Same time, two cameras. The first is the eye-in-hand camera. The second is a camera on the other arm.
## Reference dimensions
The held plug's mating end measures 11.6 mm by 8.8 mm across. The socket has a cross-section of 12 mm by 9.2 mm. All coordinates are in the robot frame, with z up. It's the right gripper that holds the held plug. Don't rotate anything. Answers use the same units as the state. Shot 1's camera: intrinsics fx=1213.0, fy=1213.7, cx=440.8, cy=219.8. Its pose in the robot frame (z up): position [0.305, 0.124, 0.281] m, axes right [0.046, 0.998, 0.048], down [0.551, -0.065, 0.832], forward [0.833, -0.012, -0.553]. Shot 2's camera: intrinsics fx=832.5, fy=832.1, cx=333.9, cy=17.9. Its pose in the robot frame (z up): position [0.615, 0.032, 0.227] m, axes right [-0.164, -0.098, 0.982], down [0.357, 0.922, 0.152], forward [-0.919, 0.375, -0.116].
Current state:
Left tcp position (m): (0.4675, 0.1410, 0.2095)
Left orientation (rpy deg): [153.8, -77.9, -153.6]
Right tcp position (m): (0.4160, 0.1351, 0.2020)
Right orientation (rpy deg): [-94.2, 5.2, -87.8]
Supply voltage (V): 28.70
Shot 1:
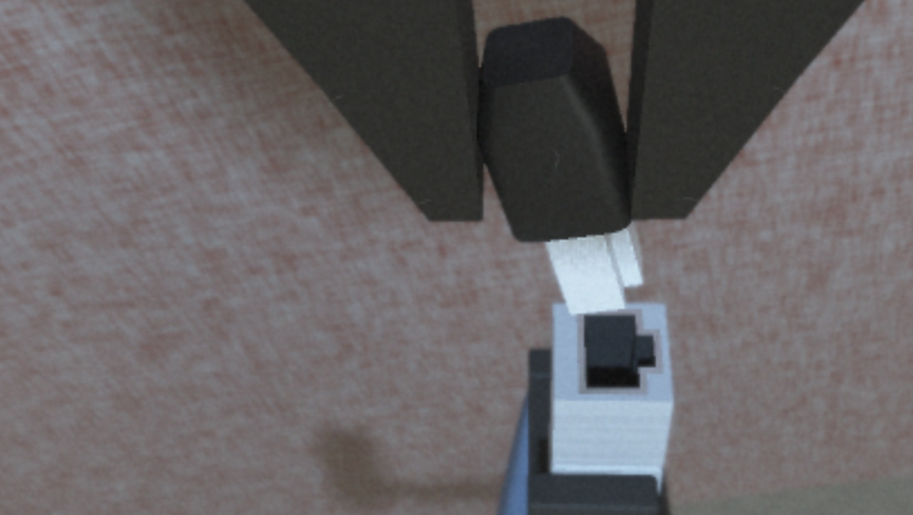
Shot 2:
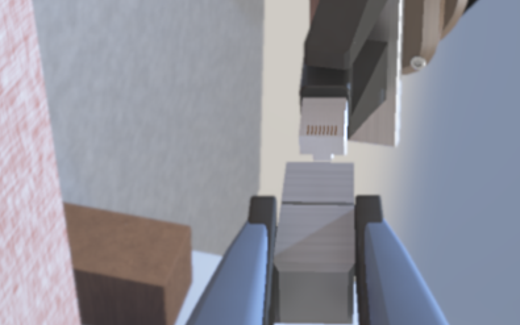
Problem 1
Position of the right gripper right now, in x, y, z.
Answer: (0.4160, 0.1351, 0.2020)
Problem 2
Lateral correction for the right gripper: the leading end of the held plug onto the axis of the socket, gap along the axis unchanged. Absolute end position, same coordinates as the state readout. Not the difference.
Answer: (0.4160, 0.1375, 0.2023)
